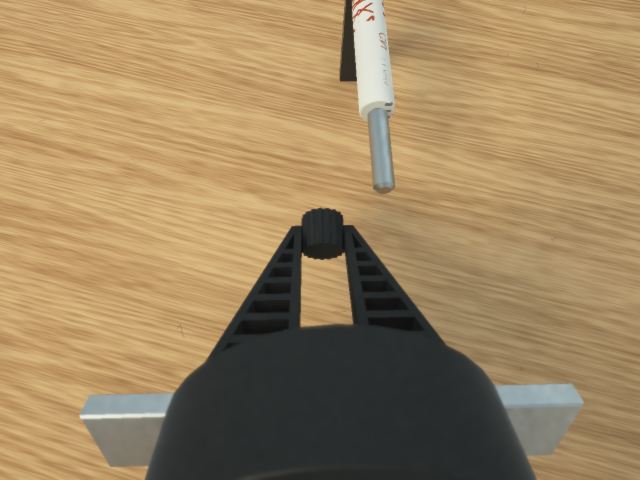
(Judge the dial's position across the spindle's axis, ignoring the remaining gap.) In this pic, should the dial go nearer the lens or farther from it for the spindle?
Nearer

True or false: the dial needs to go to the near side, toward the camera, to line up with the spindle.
True

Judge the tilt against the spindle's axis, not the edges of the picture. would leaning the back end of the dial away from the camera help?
yes

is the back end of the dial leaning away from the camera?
no

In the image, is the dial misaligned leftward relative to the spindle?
Yes

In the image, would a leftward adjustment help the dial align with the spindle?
No
